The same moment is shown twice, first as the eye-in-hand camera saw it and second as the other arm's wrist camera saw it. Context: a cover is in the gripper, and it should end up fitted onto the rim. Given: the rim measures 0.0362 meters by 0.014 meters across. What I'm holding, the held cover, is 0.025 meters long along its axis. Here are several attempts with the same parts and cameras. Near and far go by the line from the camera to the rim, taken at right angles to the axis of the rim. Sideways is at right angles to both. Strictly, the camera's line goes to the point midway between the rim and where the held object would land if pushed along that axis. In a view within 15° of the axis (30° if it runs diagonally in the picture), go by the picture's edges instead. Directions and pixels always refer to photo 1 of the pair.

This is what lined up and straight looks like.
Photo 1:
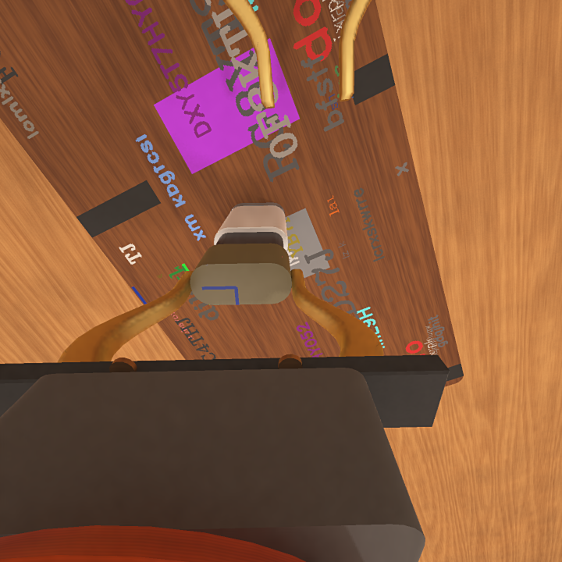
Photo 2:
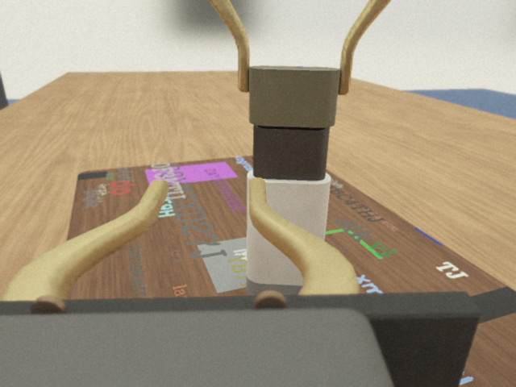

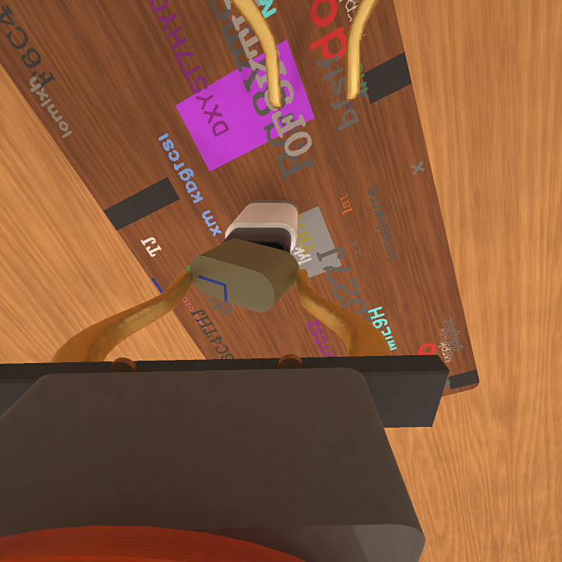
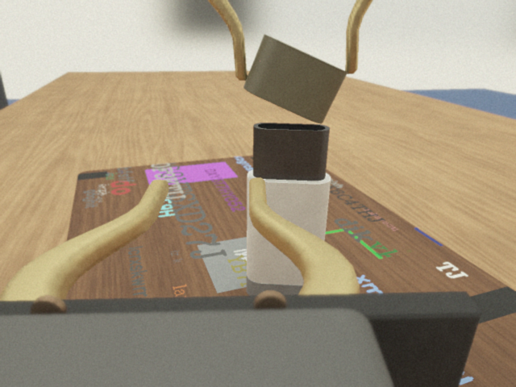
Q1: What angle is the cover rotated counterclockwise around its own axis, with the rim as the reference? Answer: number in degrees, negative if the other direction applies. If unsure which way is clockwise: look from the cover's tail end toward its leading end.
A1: -5.6
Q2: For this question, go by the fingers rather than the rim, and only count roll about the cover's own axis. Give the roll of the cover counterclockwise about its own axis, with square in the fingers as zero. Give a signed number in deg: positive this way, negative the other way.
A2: -5.4
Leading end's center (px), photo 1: [259, 262]
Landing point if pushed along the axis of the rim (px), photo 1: [262, 255]
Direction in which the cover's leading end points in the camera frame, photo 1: [0.43, -0.40, 0.81]

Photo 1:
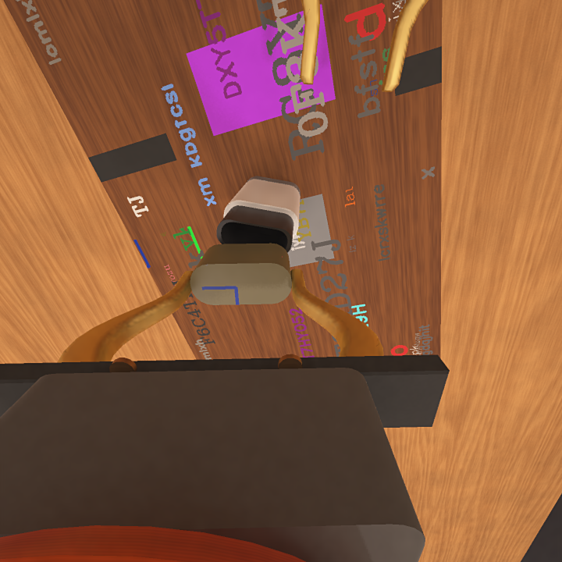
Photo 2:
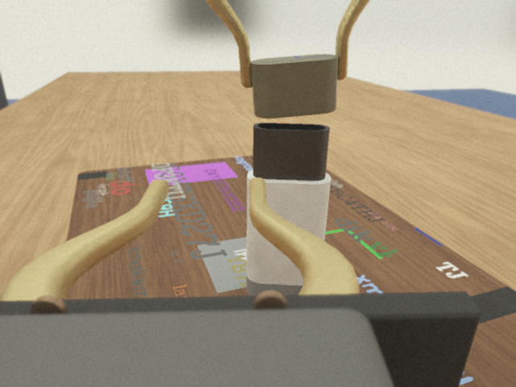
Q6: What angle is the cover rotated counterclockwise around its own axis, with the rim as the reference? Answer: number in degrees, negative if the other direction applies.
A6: +9.9
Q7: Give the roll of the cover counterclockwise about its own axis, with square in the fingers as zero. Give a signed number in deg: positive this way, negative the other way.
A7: 0.0
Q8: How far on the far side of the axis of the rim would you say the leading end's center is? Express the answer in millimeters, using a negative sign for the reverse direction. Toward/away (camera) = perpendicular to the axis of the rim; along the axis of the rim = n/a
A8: +10.5
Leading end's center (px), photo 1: [246, 261]
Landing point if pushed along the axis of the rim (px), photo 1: [248, 257]
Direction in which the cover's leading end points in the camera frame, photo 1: [-0.02, -0.43, 0.90]

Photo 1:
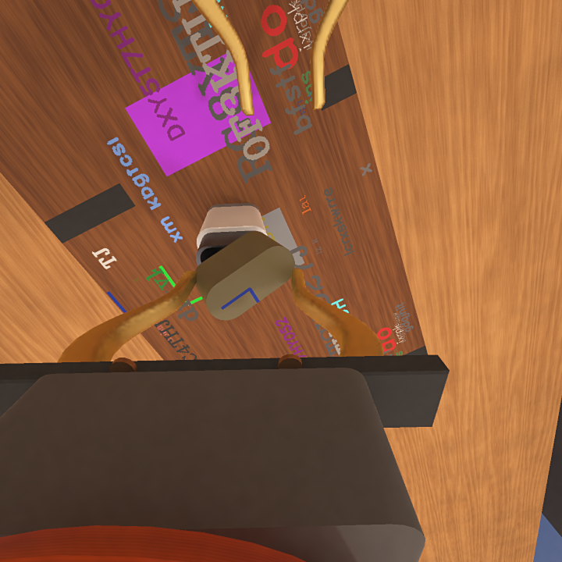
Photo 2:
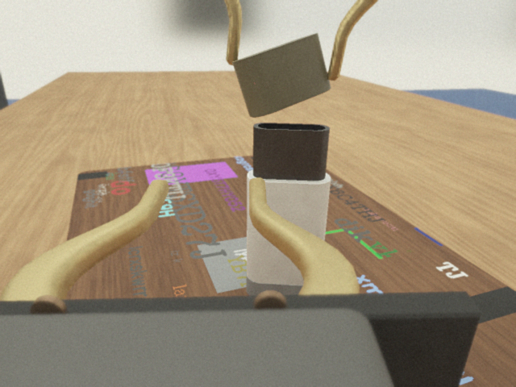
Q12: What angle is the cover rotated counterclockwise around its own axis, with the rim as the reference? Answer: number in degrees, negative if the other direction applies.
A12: +25.7
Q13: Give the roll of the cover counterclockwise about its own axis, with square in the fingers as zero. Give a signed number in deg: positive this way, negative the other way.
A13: +25.6
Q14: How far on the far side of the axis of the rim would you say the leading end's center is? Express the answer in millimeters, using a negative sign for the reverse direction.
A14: -2.0
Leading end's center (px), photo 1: [233, 262]
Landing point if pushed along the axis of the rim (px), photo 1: [234, 254]
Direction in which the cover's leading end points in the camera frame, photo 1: [-0.44, -0.39, 0.81]

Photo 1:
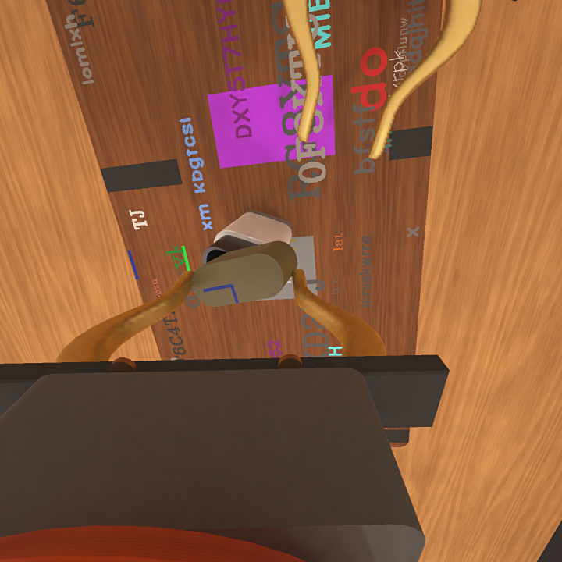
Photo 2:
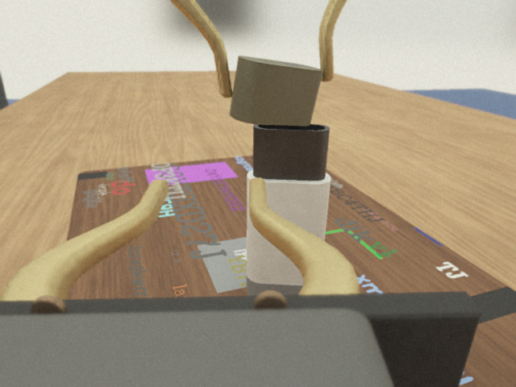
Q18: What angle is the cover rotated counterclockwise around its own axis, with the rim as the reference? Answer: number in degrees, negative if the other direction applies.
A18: +33.8
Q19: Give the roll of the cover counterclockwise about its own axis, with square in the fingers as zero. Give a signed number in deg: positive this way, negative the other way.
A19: +14.9
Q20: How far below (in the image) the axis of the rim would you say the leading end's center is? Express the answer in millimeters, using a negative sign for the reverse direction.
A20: -3.6
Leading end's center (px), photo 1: [256, 264]
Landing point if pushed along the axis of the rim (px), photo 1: [258, 261]
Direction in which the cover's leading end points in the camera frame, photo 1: [0.27, -0.32, 0.91]
